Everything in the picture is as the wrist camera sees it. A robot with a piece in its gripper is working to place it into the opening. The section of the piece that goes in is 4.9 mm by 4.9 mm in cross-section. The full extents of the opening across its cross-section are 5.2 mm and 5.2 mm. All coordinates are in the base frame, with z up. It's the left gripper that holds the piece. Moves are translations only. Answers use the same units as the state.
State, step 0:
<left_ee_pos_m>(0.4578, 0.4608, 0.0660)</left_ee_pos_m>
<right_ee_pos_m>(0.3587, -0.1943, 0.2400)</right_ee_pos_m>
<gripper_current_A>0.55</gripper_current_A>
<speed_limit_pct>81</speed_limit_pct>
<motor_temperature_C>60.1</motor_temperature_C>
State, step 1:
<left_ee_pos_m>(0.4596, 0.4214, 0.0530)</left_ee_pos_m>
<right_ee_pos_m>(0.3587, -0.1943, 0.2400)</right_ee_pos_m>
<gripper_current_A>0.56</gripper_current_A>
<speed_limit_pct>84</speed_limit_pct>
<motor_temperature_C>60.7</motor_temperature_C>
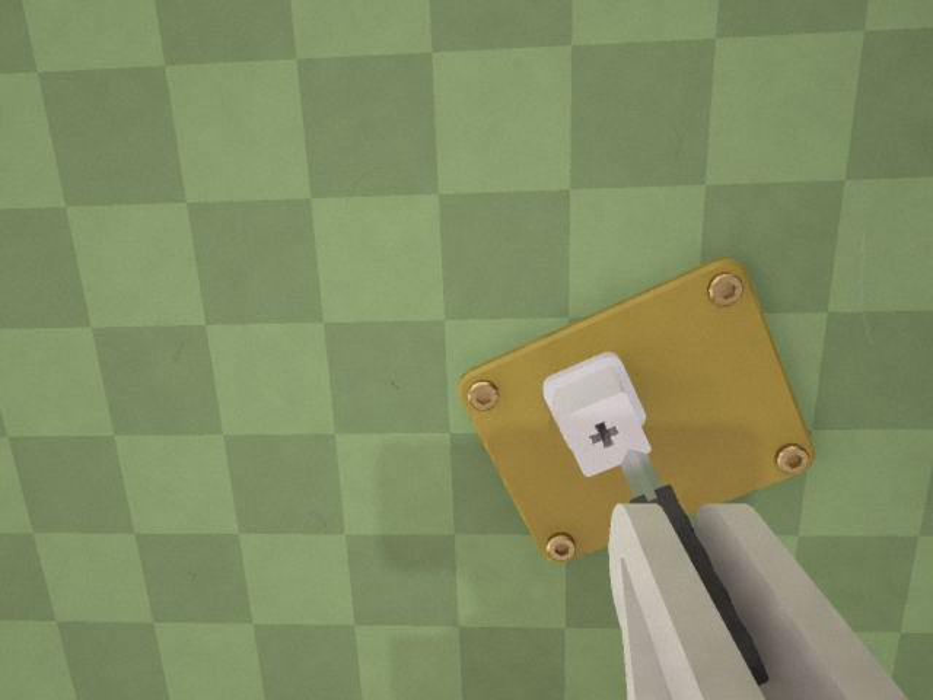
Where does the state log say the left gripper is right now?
(0.4596, 0.4214, 0.0530)
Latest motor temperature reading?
60.7 C
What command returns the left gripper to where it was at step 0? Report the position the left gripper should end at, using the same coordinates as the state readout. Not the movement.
(0.4578, 0.4608, 0.0660)
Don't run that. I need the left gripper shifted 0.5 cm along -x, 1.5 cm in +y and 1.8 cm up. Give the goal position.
(0.4546, 0.4364, 0.0710)
